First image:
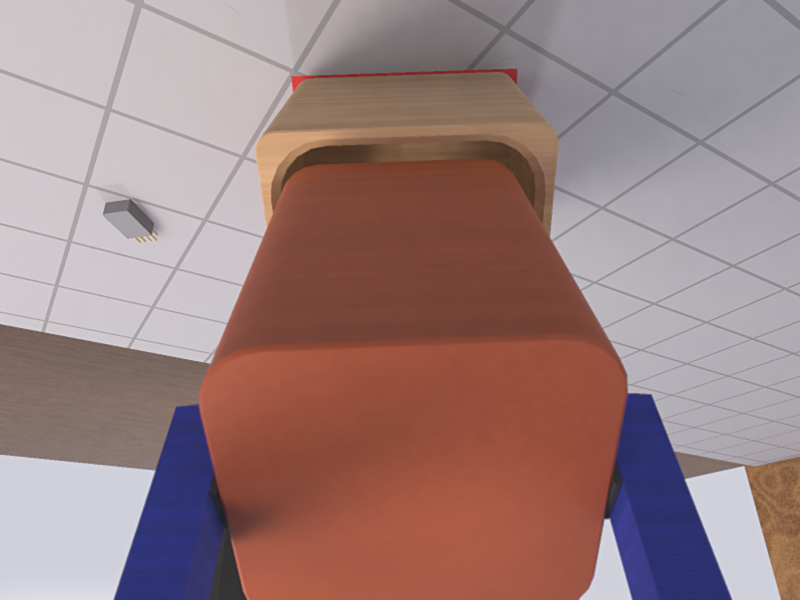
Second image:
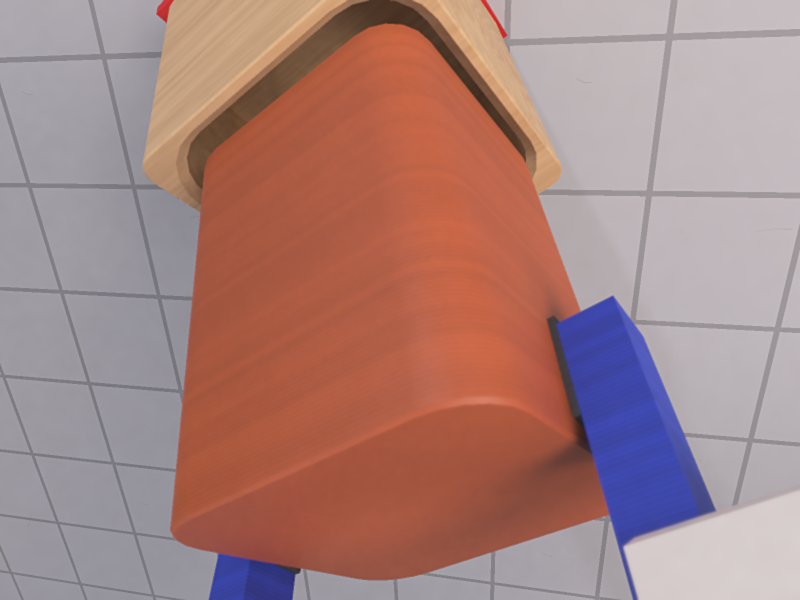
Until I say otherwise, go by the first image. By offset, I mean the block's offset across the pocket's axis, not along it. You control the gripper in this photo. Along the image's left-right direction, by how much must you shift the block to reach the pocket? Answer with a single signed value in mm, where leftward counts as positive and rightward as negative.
-1.8 mm

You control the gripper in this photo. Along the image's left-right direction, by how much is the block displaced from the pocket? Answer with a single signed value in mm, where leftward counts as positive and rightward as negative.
+1.8 mm
